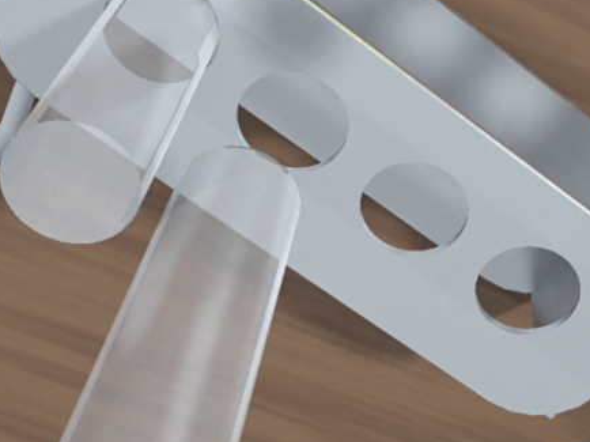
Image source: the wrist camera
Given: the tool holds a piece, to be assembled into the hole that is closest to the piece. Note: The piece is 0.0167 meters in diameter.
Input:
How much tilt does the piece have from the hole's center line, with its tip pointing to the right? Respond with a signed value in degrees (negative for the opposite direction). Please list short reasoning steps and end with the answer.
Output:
Tip at (239, 196)
30 mm back along its center line: (193, 327)
If it were straight, that would be at (194, 327)
The difference has a component of 1.7 px to the left
At about 8.87 px/mm, that's 1.7 / 8.87 = 0.2 mm
Its rear end leans asin(0.2 / 30) = 0° that way
=> 0
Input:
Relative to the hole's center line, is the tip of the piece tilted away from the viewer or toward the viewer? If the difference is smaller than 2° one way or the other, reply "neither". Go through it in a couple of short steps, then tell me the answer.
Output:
Tip at (239, 196)
30 mm back along its center line: (193, 327)
If it were straight, that would be at (194, 327)
The difference has a component of 0.5 px away from the viewer
At about 7.09 px/mm, that's 0.5 / 7.09 = 0.1 mm
Its rear end leans asin(0.1 / 30) = 0° that way
=> neither
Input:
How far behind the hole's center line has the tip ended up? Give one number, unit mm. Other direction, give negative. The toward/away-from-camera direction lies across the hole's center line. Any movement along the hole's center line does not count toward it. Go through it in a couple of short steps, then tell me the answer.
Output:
Tip at (239, 196), hole at (292, 123)
Gap along the axis ≈ 29.5 mm
Pushed straight in, it lands at (271, 102)
Its miss has a component of 13.4 px toward the viewer
Scale that way ≈ 5.66 px/mm
Offset = 13.4 / 5.66 = 2.4 mm
=> -2.4
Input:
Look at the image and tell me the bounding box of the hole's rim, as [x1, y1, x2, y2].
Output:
[235, 71, 348, 172]
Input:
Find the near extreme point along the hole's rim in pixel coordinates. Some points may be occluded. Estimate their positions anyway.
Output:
(307, 74)
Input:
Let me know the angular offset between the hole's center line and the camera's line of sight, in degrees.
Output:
28
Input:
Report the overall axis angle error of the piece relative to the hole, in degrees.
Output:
0
